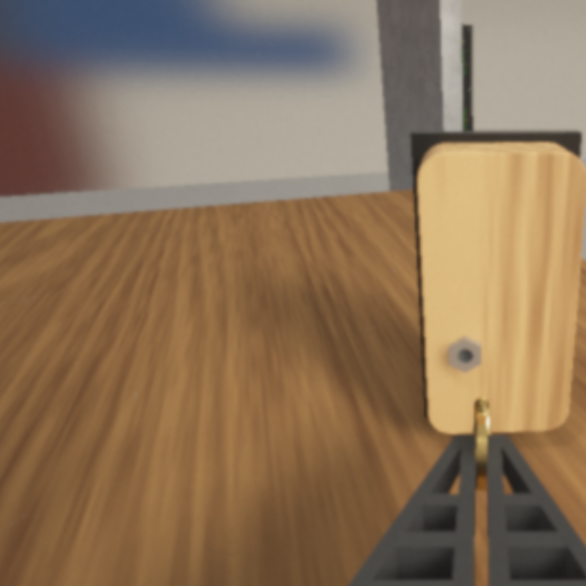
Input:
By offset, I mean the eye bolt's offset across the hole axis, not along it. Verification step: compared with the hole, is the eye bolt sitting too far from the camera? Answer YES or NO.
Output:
YES

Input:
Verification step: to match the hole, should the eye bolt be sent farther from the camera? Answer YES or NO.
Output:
NO

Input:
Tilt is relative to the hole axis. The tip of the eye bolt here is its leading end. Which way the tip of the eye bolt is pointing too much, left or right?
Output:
It points too much to the right.

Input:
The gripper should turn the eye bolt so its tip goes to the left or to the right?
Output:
So the tip goes to the left.

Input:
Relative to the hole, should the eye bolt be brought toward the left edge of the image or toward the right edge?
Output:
It should be brought toward the left edge.

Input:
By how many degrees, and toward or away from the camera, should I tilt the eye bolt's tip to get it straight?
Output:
2 degrees, toward the camera.

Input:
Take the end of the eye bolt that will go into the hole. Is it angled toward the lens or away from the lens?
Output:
Away from the lens

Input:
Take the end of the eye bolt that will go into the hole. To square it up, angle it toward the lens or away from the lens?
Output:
Toward the lens
